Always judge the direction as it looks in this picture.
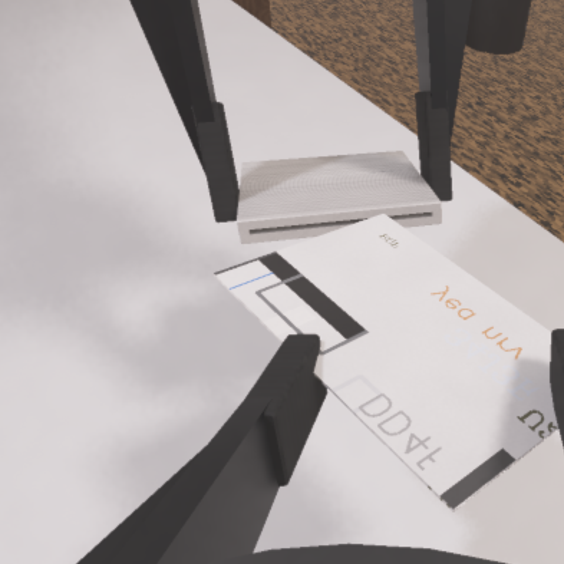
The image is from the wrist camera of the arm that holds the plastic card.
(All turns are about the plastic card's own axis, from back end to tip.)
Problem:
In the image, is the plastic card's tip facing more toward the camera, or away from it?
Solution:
away
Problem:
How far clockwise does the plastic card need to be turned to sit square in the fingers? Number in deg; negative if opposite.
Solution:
-14
